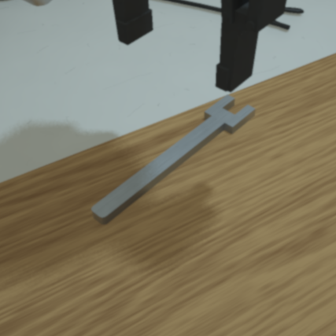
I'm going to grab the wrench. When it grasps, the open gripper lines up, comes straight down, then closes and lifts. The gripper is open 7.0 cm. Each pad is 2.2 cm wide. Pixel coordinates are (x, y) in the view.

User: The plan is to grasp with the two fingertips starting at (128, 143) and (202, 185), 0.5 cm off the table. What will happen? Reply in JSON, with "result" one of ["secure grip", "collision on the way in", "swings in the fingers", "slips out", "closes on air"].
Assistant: {"result": "secure grip"}
